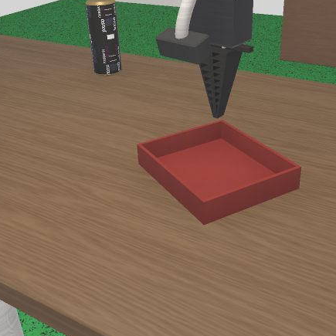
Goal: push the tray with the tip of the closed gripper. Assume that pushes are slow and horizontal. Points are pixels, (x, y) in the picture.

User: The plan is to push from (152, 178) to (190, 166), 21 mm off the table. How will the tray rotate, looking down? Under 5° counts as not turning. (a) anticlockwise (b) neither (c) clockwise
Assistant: b
